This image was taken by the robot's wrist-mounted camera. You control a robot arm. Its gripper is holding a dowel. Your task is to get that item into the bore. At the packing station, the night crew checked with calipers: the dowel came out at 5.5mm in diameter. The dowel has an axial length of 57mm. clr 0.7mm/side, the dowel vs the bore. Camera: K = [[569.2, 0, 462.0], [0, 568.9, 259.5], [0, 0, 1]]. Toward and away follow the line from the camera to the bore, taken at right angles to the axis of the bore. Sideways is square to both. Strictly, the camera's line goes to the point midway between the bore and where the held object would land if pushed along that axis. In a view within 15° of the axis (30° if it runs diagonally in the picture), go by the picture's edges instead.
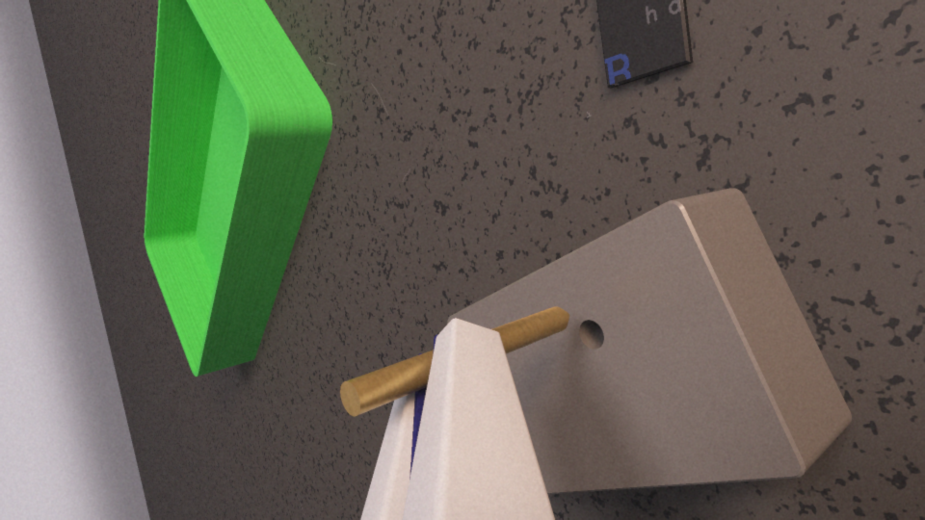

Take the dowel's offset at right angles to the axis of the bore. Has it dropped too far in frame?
No
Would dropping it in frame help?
Yes
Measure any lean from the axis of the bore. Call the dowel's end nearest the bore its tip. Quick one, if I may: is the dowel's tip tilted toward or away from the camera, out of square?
Away
